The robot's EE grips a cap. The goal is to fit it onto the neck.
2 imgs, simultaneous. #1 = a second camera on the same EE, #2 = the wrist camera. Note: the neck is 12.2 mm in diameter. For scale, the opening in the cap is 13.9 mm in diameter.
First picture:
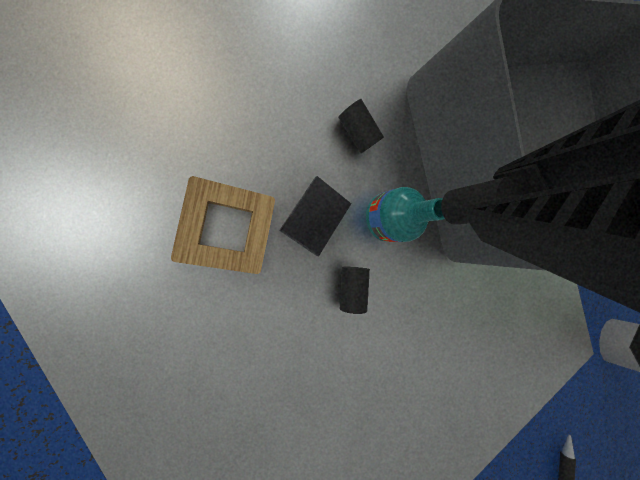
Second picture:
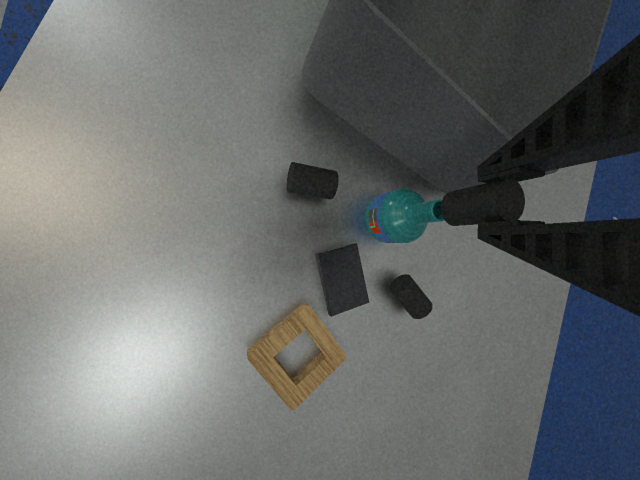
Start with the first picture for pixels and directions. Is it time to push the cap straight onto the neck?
Yes. It's lined up and straight, so slide it straight on.
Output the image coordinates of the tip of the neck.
[441, 208]
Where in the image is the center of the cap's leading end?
[454, 207]
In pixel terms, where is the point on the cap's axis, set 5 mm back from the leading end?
[462, 205]
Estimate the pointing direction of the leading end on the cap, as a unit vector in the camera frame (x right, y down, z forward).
[-0.35, 0.00, 0.94]
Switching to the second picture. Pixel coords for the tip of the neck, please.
[440, 210]
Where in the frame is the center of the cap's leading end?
[453, 208]
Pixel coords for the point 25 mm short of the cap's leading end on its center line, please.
[503, 201]
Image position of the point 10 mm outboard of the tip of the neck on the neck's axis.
[456, 208]
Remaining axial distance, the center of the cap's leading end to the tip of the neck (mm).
8.3 mm
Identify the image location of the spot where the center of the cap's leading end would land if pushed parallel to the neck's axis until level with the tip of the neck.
[440, 210]
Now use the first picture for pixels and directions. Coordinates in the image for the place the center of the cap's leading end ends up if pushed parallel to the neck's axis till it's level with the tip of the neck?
[441, 209]
